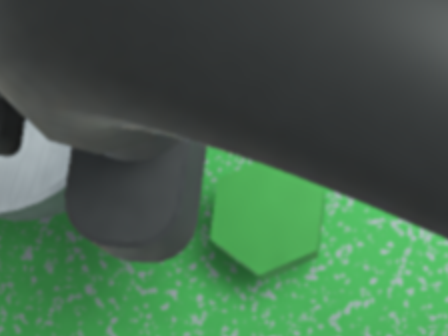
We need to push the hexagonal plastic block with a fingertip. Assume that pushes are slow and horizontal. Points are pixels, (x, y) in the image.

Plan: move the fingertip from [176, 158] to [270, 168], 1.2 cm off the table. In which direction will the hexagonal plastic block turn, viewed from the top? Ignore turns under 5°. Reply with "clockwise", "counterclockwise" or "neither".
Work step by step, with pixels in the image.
In the image, it goes mostly right.
The center of mass is at [269, 218].
The push's line passes above the center of mass.
Pushing right, above the center of mass, turns it clockwise.
Answer: clockwise
